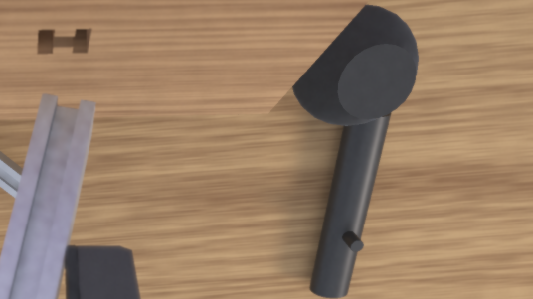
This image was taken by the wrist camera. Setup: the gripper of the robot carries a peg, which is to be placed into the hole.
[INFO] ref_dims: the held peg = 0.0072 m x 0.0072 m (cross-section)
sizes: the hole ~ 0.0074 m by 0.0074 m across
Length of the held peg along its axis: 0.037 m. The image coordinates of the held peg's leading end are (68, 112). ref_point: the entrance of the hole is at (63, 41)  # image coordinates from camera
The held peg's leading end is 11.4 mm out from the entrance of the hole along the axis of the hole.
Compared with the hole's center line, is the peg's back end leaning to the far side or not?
no
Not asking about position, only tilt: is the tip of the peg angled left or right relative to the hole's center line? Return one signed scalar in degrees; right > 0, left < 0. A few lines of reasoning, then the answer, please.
Tip at (68, 112)
20 mm back along its center line: (39, 237)
If it were straight, that would be at (74, 256)
The difference has a component of 32.8 px left
At about 7.85 px/mm, that's 32.8 / 7.85 = 4.2 mm
Its back end leans asin(4.2 / 20) = 12° that way, so its tip points right
Answer: 12
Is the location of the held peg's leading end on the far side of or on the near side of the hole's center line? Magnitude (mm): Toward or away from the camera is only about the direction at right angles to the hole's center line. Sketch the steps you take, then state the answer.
Tip at (68, 112), hole at (63, 41)
Gap along the axis ≈ 11.4 mm
Pushed straight in, it lands at (65, 35)
Its miss has a component of 5.8 px to the near side
Scale that way ≈ 3.34 px/mm
Offset = 5.8 / 3.34 = 1.7 mm
Answer: near side, 1.7 mm
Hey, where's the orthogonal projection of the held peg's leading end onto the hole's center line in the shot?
(66, 117)
